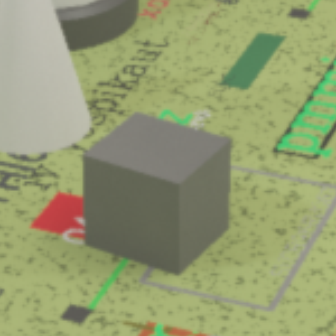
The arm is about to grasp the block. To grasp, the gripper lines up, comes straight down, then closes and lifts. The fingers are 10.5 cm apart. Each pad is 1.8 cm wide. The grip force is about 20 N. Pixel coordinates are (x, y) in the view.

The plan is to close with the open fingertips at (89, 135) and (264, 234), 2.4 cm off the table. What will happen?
It's held firmly, and lifts cleanly.
